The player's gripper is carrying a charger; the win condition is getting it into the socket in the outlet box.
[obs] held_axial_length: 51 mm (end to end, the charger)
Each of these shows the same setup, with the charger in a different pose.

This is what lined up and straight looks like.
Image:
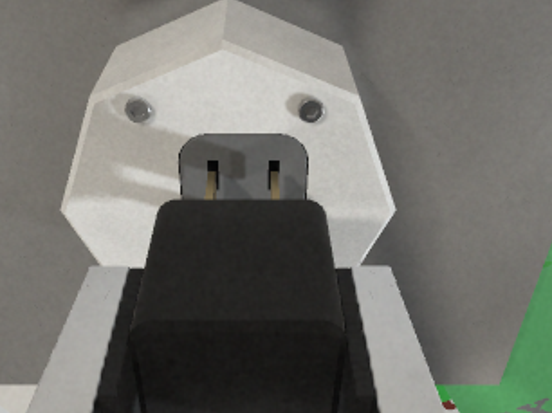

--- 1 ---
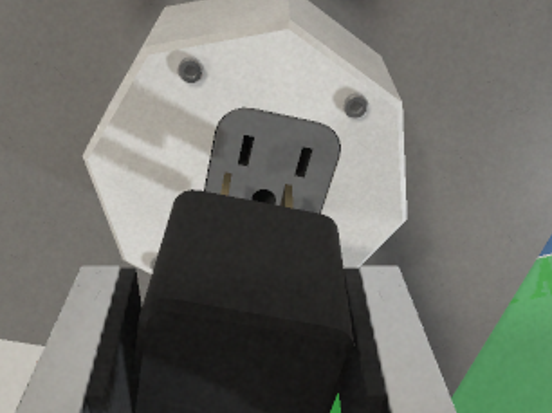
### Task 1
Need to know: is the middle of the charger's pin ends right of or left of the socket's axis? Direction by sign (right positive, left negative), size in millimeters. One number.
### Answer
-4
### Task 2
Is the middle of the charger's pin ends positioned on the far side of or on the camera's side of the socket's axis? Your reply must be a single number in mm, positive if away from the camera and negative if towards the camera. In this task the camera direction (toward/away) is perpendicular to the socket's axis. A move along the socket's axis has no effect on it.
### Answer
4
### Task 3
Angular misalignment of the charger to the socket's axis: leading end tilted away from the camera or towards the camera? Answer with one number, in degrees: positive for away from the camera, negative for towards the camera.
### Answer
2
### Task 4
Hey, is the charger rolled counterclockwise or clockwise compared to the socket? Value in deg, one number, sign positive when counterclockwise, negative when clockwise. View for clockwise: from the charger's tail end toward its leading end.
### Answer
1

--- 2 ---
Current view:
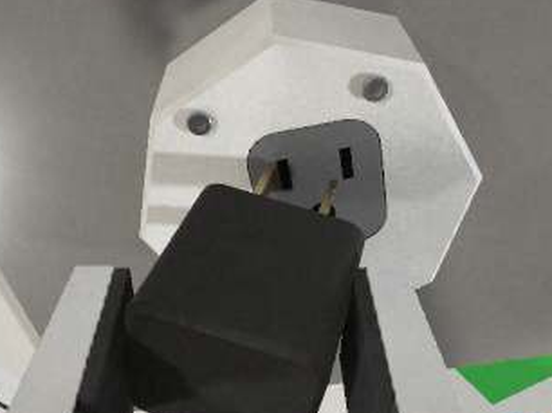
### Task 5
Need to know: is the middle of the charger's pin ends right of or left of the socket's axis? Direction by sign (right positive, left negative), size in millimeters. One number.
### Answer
-5
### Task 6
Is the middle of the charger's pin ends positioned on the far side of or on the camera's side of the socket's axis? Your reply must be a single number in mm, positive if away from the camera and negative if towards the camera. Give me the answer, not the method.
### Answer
1
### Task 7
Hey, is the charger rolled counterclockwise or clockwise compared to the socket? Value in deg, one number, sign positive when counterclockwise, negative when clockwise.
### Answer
-21

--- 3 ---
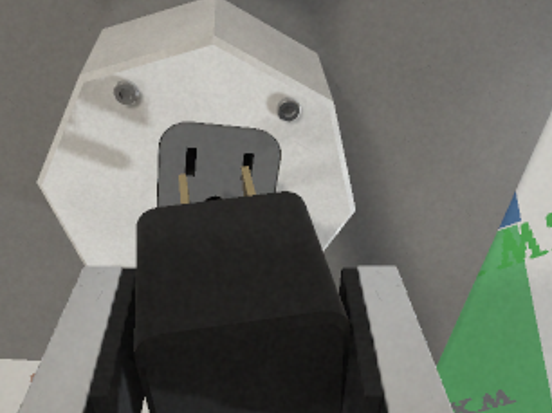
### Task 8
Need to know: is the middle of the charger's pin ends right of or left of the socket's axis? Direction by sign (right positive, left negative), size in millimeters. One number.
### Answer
0
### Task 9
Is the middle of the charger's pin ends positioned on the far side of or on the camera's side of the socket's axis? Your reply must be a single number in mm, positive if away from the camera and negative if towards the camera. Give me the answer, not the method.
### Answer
-3
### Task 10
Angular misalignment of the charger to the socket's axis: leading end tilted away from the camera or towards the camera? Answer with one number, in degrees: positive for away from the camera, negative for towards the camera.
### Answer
0
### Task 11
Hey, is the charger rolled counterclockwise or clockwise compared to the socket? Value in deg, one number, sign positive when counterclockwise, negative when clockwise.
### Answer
11

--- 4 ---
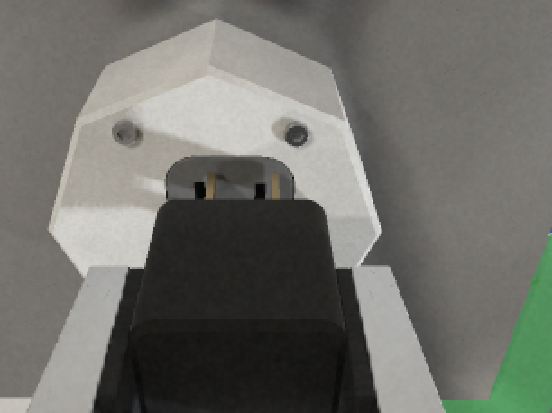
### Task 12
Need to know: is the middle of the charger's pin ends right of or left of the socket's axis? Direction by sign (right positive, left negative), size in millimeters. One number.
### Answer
3
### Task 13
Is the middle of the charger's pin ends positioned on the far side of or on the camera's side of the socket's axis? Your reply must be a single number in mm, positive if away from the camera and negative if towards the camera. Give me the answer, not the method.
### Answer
-4
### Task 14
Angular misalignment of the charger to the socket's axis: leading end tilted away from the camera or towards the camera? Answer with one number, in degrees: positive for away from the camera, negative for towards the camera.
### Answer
0
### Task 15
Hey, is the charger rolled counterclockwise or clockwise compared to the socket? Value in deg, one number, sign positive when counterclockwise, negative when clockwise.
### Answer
1

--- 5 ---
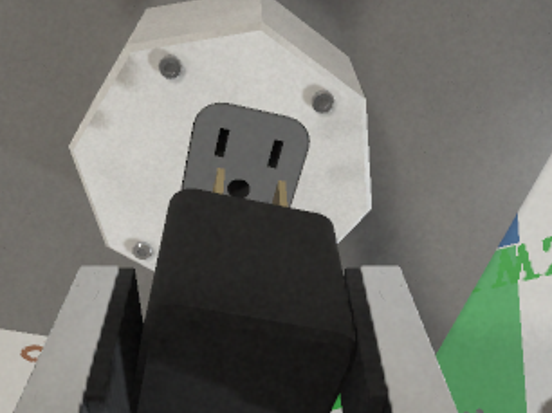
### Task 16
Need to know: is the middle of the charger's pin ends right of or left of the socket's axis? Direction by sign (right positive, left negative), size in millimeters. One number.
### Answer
0
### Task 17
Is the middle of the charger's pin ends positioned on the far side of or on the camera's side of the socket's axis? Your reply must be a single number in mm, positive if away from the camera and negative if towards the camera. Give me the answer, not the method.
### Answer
0
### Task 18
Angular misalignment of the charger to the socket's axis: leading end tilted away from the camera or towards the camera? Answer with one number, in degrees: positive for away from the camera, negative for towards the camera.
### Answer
0
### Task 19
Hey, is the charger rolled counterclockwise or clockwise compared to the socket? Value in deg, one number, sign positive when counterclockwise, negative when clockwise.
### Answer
0

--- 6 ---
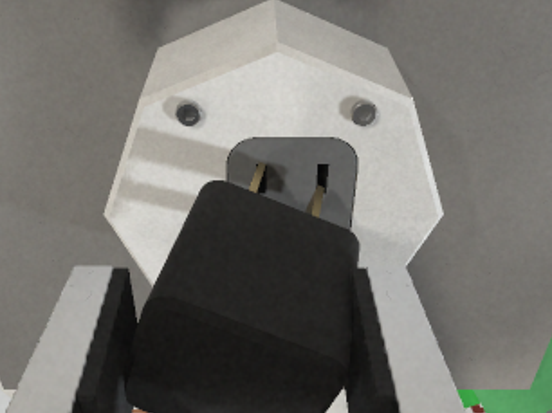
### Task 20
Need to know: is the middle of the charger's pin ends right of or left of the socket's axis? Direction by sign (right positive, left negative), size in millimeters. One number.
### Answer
-3
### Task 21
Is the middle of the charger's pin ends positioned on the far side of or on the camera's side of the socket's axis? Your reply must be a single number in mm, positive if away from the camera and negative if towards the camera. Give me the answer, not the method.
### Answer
0
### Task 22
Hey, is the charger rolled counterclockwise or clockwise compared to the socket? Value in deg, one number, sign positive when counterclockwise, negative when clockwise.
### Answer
-19
